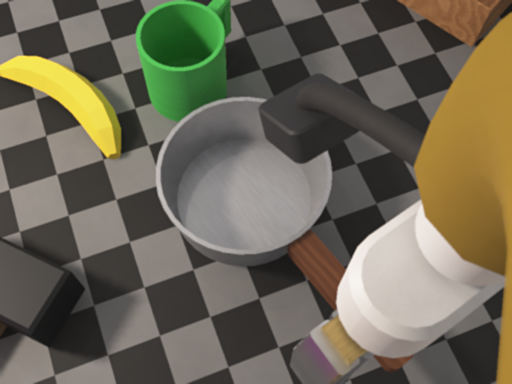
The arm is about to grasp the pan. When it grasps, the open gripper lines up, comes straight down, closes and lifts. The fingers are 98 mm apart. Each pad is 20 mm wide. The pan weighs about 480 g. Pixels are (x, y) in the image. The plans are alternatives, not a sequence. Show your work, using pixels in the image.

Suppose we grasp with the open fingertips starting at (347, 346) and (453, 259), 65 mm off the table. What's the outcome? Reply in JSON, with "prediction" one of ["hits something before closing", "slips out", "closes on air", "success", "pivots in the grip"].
Way in: clear.
Between the pads: nothing. They close 17 mm short of it.
Answer: {"prediction": "closes on air"}

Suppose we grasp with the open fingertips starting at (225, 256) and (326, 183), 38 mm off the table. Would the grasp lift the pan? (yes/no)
Way in: a finger hits the pan at (326, 173).
Answer: no
